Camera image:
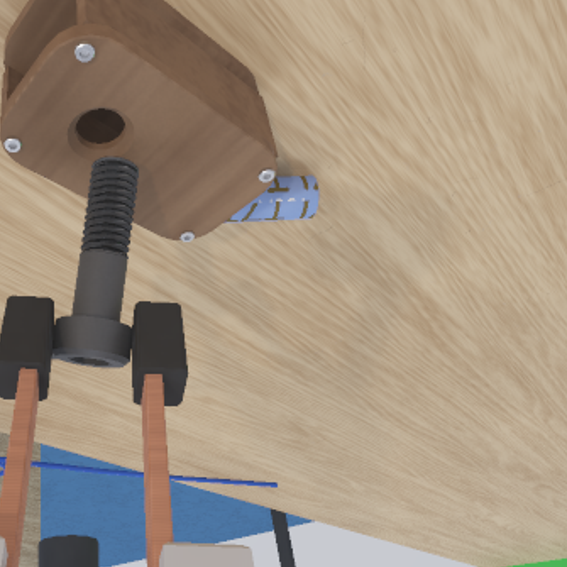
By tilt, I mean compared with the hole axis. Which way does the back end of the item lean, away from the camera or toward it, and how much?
Away from the camera, 19 degrees.
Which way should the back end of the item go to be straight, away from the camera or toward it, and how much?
Toward the camera, 19 degrees.
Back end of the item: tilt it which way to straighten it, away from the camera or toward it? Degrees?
Toward the camera, 19°
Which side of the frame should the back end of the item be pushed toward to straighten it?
Right
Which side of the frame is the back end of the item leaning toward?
Left
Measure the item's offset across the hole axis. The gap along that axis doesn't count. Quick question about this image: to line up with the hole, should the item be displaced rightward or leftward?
It should be displaced leftward.
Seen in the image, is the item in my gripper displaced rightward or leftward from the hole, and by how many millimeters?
Rightward, 3.1 mm
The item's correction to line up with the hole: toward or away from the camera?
Toward
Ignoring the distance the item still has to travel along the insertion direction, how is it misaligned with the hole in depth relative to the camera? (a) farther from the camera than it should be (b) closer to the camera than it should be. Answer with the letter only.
a
